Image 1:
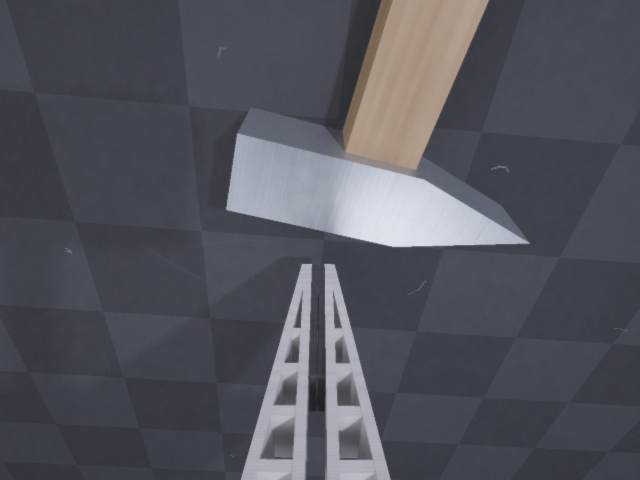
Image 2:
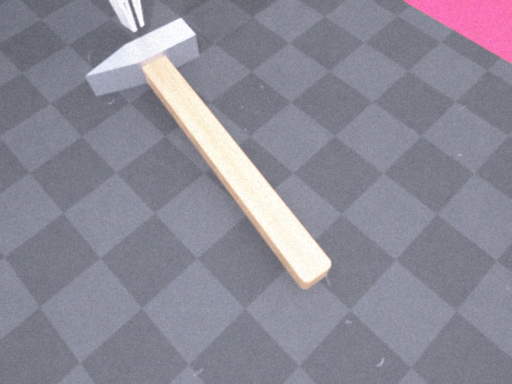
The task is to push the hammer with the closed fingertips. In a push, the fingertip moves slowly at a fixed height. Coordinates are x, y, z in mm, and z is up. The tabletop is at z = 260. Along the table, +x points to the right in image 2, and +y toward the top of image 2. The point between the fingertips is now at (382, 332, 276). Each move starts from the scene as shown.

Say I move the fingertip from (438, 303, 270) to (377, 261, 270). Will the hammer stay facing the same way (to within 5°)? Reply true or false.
false

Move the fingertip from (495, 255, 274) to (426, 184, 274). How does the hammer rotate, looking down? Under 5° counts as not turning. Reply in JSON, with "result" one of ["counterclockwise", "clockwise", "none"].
{"result": "clockwise"}

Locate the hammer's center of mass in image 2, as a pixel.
(160, 68)

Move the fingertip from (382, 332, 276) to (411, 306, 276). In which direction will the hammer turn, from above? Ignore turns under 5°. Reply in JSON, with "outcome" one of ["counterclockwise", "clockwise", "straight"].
{"outcome": "clockwise"}

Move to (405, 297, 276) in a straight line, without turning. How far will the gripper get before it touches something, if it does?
About 16 mm

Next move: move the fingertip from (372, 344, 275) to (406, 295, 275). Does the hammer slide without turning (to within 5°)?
Yes

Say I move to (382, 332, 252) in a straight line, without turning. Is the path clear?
No

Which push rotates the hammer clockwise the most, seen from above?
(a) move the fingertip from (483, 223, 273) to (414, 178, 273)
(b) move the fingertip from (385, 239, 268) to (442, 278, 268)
(a)
